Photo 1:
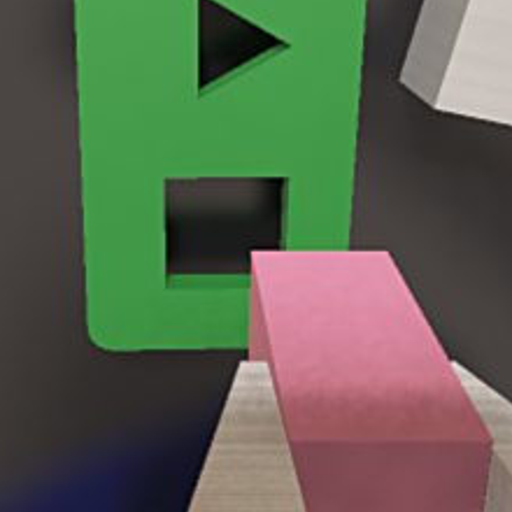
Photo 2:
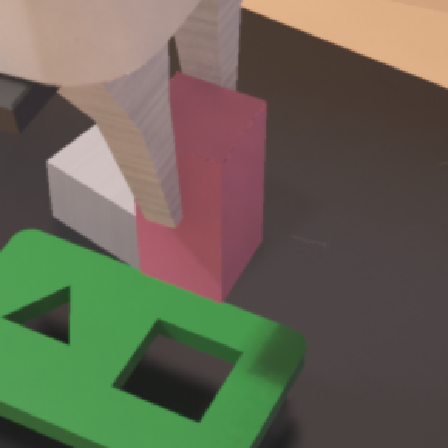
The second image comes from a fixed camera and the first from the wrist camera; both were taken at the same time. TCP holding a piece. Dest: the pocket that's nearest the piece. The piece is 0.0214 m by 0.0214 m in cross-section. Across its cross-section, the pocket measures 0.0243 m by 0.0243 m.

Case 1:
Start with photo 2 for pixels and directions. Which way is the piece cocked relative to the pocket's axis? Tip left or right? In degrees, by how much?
right, 1°
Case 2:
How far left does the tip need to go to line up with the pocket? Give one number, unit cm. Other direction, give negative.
0.57
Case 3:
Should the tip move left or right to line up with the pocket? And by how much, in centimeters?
left, 0.57 cm
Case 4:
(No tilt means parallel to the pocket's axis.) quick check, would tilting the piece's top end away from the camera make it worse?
no
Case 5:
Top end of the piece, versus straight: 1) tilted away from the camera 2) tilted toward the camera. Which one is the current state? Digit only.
2
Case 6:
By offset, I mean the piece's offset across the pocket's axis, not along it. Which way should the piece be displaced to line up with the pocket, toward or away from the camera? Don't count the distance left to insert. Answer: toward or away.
toward
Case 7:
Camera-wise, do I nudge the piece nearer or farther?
nearer
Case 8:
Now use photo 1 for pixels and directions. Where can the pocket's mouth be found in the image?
[225, 234]
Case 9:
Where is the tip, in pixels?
[315, 310]
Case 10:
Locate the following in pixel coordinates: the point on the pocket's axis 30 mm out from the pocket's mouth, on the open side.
[242, 312]
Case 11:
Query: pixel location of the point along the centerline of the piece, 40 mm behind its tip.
[372, 487]
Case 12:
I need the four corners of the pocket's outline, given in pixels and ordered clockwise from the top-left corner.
[164, 177], [289, 176], [284, 288], [164, 290]
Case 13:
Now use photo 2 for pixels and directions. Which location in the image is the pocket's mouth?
[177, 369]
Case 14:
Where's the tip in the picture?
[201, 256]
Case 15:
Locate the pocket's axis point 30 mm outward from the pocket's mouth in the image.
[177, 289]
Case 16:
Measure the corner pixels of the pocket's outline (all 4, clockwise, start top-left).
[157, 318], [243, 352], [199, 423], [110, 386]
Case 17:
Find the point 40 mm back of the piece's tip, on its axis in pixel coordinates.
[199, 134]
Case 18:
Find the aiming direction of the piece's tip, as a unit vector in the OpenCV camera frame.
[-0.02, 0.66, 0.75]
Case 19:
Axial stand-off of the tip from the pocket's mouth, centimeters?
2.95 cm
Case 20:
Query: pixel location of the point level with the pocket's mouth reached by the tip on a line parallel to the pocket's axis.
[200, 335]
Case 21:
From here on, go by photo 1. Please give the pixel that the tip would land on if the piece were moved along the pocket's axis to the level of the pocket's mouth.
[286, 234]
